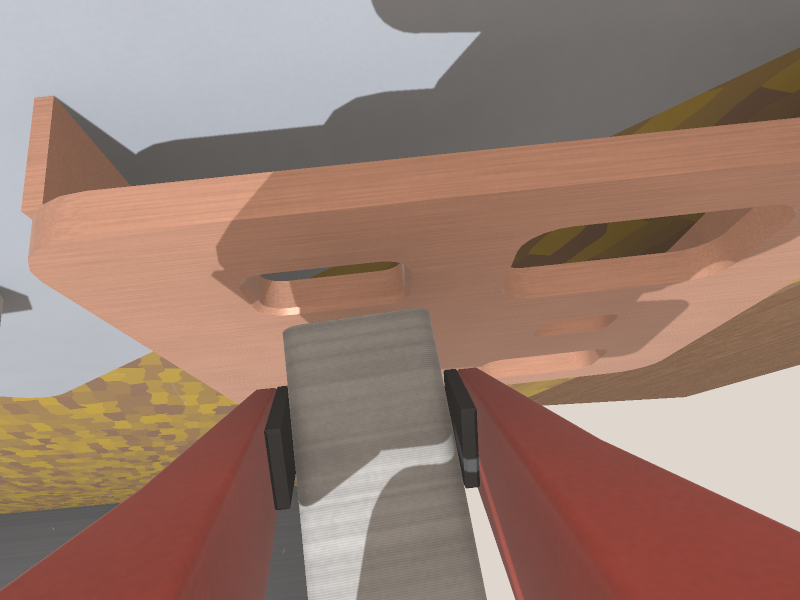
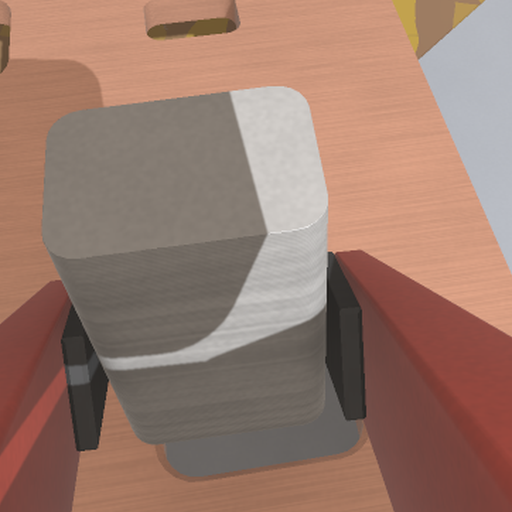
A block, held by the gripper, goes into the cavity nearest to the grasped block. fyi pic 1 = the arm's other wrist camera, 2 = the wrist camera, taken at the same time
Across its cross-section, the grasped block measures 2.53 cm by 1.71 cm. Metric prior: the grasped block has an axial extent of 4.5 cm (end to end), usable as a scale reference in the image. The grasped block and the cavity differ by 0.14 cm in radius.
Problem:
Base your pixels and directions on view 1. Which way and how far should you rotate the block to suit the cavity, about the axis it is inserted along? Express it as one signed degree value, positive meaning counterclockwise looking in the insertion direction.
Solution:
+3°
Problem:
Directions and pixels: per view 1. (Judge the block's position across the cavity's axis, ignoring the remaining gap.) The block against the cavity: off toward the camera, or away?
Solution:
toward the camera
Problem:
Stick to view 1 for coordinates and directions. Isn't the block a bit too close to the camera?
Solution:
Yes
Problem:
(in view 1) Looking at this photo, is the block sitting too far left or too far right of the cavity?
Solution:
It's sitting too far right.
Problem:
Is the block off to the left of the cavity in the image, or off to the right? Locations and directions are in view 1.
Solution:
It's off to the right.
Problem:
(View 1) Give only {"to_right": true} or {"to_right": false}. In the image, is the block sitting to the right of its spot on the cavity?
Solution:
{"to_right": true}
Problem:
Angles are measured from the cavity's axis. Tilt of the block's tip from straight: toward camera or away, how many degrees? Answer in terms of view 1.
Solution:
Away, 3°
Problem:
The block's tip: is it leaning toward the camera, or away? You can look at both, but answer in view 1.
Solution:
away
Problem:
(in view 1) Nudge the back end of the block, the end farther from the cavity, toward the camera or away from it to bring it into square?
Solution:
Away from it
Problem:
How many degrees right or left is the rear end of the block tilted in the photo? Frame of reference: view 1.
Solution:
3° right.
